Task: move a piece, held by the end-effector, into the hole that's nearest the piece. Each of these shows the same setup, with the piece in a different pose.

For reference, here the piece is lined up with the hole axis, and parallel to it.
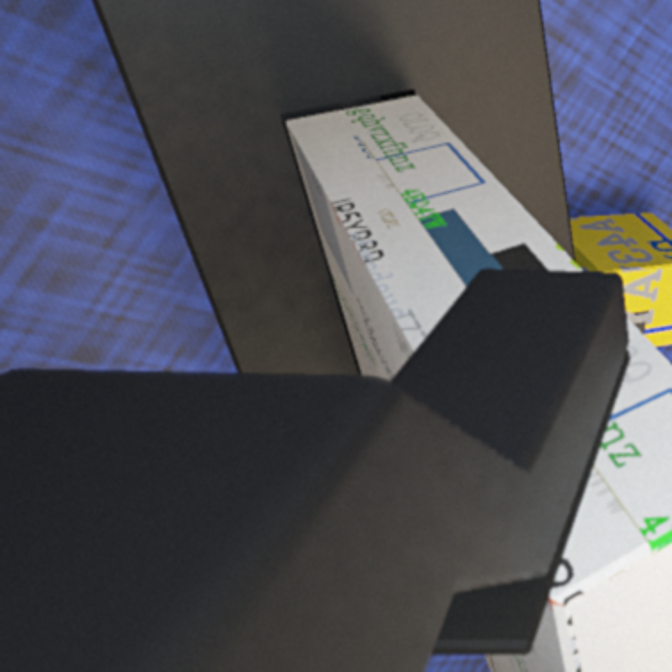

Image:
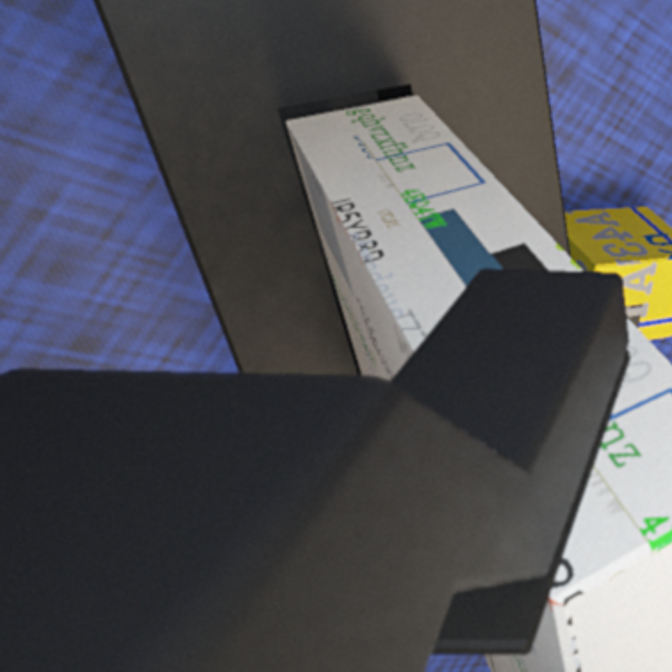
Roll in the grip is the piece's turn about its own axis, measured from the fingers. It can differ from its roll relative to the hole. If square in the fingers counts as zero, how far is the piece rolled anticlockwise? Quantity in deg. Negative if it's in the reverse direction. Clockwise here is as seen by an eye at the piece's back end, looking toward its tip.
0.0
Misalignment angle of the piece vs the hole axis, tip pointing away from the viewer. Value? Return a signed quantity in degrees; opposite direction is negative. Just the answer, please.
0.5
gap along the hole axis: 4.8 mm

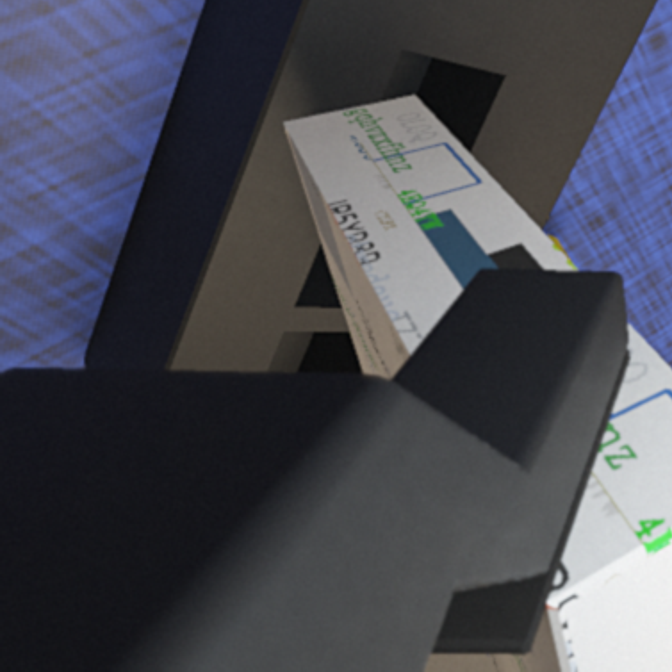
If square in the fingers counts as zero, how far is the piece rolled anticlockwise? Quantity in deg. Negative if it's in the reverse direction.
0.8
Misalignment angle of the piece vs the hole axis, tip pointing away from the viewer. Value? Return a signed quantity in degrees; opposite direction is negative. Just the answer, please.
10.4
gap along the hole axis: 20.1 mm
